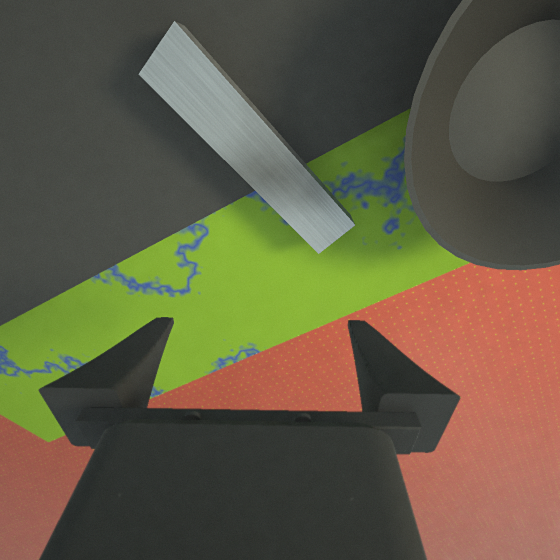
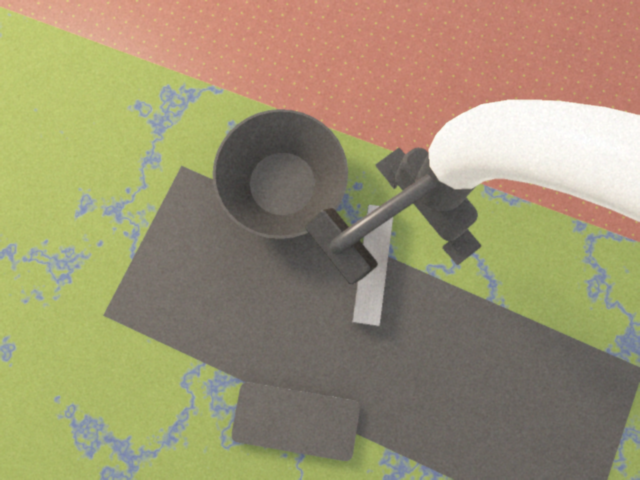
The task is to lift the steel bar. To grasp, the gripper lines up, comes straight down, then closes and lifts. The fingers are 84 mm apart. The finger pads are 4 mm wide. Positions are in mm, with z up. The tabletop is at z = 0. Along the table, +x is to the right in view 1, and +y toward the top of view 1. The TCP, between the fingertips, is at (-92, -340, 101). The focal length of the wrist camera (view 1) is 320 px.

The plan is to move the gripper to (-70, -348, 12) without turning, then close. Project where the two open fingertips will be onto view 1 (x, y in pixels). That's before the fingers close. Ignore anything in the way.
(240, 249) and (356, 250)

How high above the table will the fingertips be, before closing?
12 mm

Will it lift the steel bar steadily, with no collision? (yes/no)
no

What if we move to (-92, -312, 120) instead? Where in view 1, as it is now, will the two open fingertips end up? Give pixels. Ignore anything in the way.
(145, 297) and (364, 300)

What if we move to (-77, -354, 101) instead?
(208, 342) and (374, 344)

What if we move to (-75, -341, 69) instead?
(220, 284) and (368, 286)

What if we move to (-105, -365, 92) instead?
(161, 344) and (314, 347)

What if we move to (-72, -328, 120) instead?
(203, 328) and (408, 332)

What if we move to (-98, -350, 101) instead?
(163, 335) and (332, 337)

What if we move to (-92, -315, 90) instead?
(171, 264) and (350, 266)

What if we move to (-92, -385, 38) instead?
(210, 312) and (326, 313)
